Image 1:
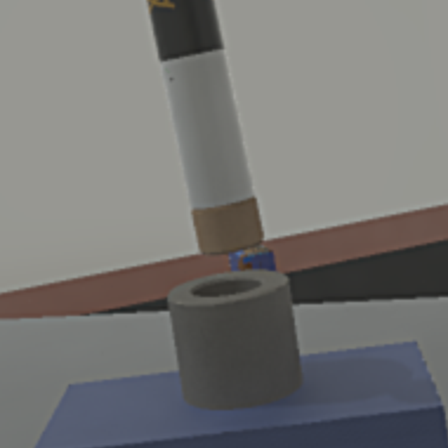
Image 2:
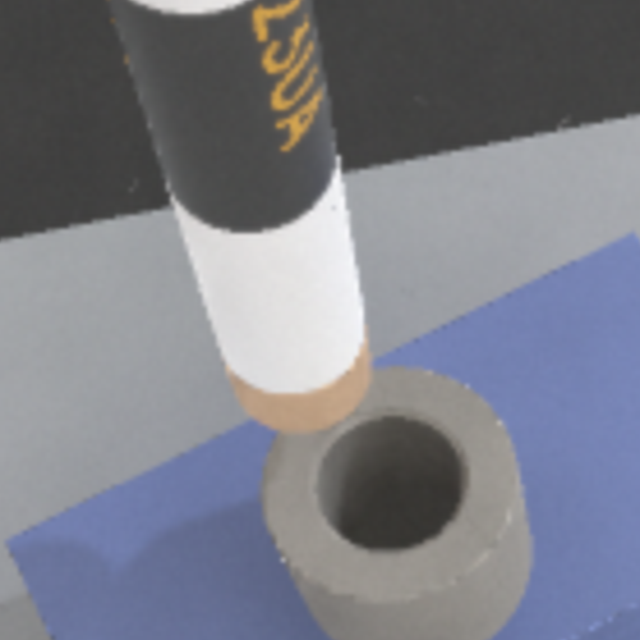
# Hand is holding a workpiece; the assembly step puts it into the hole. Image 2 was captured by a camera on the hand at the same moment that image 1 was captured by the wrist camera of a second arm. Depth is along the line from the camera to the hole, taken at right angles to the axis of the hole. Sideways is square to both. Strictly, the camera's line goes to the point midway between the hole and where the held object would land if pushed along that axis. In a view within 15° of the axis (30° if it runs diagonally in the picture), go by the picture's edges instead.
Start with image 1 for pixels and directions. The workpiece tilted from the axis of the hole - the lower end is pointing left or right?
Right
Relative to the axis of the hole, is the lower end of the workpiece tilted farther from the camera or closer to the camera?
Closer
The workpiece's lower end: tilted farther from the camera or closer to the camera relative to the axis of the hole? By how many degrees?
2° closer
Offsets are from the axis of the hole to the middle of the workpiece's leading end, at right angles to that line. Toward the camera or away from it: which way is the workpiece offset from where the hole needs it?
Toward
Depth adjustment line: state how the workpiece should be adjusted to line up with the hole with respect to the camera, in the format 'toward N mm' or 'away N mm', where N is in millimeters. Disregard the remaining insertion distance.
away 13 mm
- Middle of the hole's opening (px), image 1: (227, 286)
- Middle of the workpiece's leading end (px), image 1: (232, 248)
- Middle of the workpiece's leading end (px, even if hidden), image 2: (302, 373)
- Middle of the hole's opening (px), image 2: (389, 480)
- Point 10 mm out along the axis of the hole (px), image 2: (378, 448)
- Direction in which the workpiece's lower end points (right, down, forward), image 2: [-0.06, 0.38, 0.92]
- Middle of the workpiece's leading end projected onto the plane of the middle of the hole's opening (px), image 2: (318, 415)
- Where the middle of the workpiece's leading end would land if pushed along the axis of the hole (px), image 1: (240, 296)
